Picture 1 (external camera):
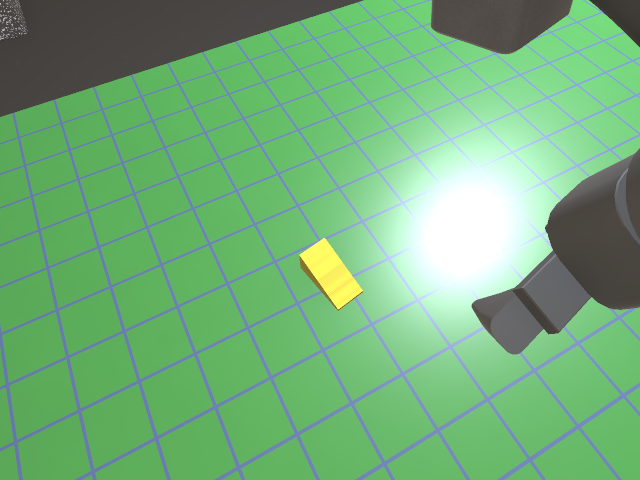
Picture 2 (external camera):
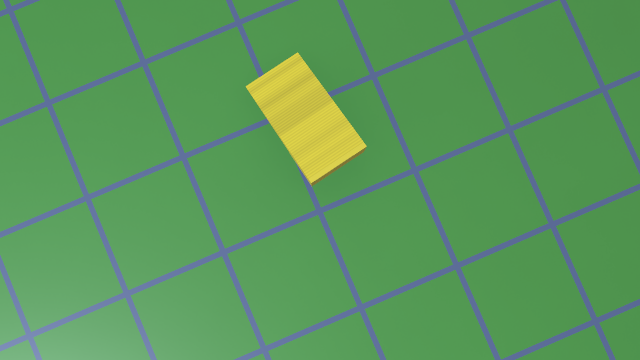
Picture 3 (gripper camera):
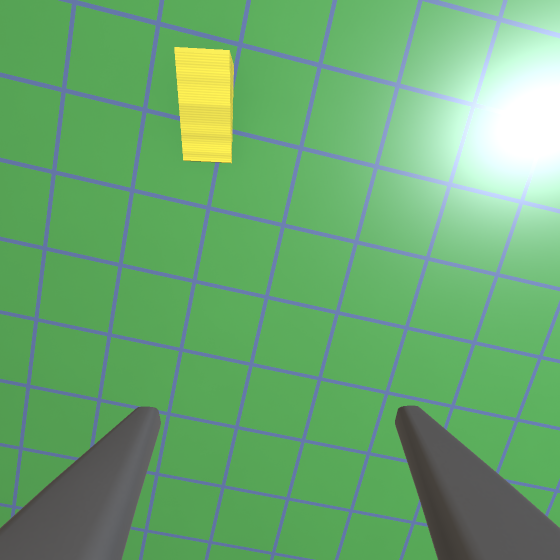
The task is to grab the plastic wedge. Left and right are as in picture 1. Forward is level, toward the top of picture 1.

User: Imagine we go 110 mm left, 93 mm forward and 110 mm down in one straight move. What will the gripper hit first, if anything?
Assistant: Nothing
